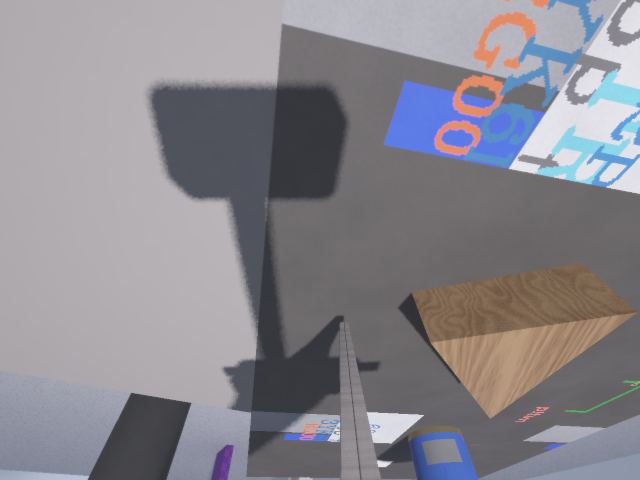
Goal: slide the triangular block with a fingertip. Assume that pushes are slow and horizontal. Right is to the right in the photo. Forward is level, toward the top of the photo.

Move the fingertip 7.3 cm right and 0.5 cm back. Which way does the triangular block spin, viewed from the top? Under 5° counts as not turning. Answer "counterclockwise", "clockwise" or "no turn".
clockwise

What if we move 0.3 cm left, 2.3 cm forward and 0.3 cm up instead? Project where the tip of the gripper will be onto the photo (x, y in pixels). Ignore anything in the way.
[341, 300]
